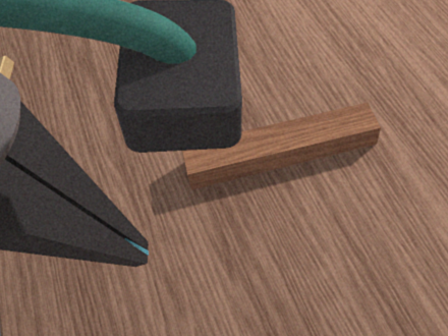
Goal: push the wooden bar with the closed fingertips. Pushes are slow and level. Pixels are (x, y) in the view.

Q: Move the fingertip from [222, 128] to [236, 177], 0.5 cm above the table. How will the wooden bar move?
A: It slides, and turns counterclockwise by about 25° (seen from above).
